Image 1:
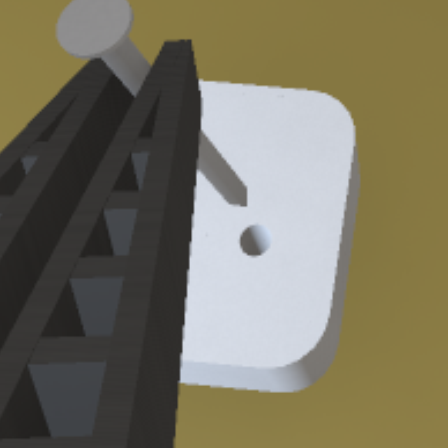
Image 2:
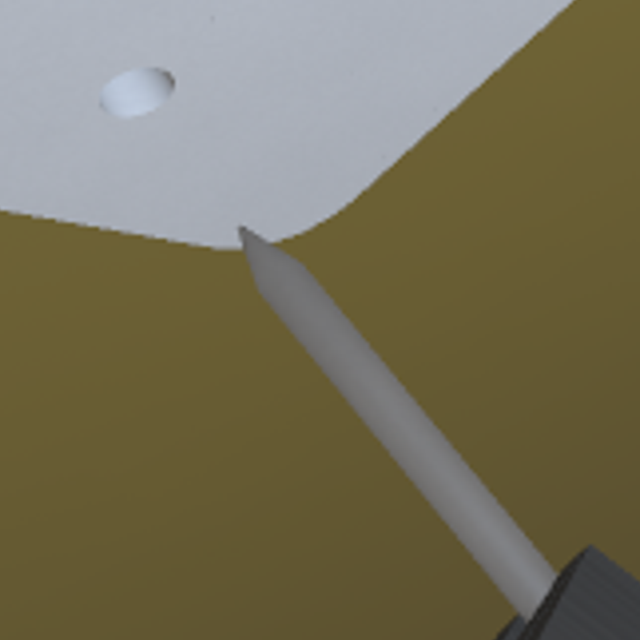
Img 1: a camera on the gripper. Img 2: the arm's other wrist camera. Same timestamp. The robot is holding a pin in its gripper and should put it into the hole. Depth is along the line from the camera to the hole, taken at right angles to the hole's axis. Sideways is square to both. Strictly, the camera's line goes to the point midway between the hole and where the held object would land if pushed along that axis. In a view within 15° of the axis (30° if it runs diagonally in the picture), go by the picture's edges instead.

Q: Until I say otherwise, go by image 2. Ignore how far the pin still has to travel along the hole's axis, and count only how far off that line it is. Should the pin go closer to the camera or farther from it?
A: Closer
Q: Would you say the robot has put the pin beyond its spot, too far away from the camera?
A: Yes
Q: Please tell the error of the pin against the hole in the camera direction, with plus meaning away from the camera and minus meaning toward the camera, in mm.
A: +1.6 mm
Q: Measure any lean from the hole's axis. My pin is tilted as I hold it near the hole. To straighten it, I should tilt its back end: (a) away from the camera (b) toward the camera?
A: a
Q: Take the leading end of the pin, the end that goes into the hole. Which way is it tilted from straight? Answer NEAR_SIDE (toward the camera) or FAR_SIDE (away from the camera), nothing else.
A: FAR_SIDE
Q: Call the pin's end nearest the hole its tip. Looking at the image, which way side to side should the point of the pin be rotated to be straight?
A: Right
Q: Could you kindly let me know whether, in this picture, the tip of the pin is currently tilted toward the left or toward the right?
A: The tip is tilted toward the left.
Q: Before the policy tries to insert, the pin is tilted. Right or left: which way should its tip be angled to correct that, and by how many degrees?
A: Right, 5 degrees
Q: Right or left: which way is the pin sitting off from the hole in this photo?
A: right
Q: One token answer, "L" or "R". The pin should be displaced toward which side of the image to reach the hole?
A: L
